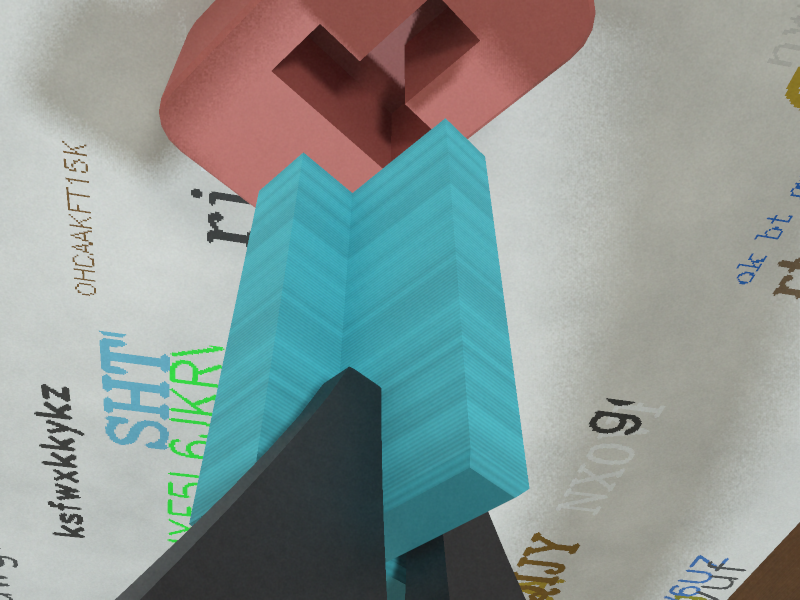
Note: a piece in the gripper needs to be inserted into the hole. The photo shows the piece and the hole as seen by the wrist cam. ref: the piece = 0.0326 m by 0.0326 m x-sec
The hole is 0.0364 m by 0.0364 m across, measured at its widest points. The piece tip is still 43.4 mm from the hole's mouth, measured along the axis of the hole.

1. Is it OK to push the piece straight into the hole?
Yes. It's lined up and straight, so guide it straight in.
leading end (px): (393, 189)
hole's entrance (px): (393, 74)
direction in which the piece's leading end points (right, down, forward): [0.00, -0.68, 0.73]
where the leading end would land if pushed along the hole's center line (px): (394, 69)
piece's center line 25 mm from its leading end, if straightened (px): (392, 286)
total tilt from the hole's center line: 0°
